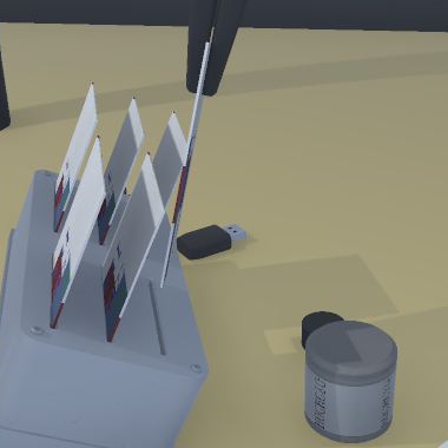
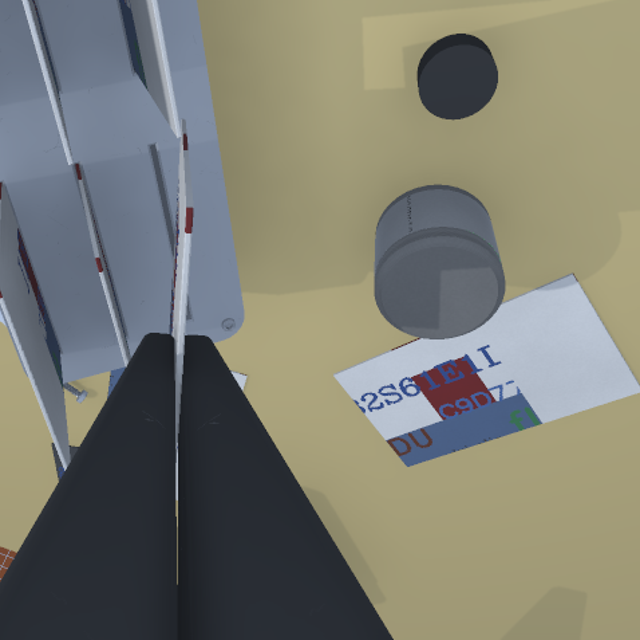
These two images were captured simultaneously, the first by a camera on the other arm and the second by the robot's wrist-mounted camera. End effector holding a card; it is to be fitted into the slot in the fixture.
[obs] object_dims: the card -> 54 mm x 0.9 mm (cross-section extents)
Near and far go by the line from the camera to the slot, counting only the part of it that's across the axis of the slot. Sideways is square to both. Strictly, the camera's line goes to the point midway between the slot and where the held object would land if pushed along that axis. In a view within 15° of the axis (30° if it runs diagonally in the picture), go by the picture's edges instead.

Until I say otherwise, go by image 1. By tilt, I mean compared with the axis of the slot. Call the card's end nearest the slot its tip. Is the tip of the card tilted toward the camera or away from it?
toward
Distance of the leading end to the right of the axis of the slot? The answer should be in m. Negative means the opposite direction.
-0.0029
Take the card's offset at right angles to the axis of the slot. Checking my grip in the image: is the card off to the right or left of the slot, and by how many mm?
Left, 2.9 mm
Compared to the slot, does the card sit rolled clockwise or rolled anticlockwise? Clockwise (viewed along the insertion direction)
clockwise
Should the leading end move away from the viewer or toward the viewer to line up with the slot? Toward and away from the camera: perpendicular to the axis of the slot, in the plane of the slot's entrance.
toward
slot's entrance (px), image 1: (156, 313)
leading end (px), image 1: (167, 267)
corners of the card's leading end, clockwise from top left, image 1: (171, 251), (174, 251), (162, 287), (160, 286)
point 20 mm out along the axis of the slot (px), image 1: (175, 269)
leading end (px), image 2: (176, 230)
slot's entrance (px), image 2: (172, 240)
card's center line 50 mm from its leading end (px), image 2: (177, 304)
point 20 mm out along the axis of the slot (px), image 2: (187, 274)
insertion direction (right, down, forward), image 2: [-0.19, -0.52, 0.83]
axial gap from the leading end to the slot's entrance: 0.0150 m
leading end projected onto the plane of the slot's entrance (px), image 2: (166, 207)
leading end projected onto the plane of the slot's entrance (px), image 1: (154, 299)
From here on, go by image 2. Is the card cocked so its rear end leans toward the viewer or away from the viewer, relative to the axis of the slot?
toward
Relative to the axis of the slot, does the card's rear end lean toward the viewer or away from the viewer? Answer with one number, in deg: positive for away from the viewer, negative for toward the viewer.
-13
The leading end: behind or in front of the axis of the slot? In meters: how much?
in front, 0.0098 m
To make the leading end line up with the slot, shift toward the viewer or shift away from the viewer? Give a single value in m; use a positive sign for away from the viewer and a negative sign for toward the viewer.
0.0098
